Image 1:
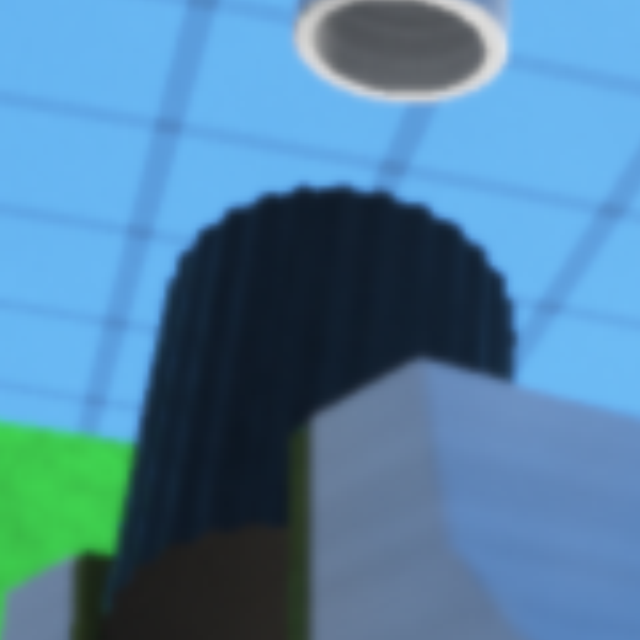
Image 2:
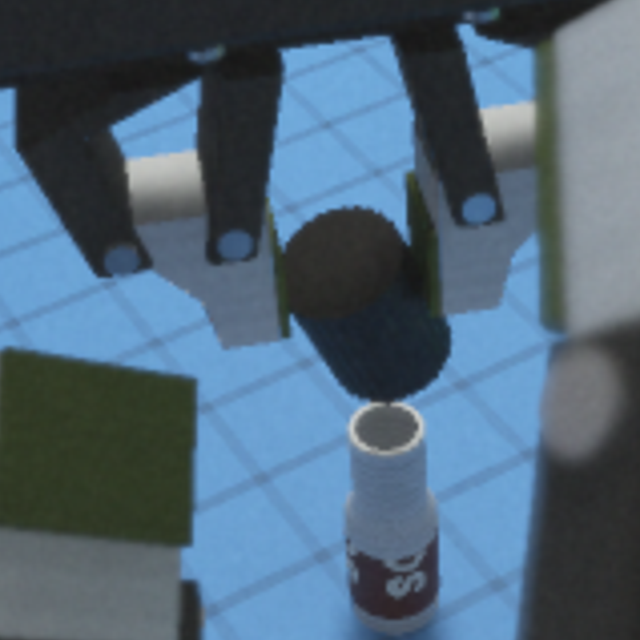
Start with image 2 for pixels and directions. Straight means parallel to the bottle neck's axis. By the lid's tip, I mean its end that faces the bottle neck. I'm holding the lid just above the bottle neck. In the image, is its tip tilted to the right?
Yes

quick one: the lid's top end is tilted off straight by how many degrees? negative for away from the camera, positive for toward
+14.5°

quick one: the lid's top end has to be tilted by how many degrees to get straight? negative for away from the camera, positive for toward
-14.5°

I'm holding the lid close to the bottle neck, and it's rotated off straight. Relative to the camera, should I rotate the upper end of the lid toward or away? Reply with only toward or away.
away

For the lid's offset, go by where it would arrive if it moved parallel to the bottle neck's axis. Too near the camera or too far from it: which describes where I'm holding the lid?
Too near the camera.

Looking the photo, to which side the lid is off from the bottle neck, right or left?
Right
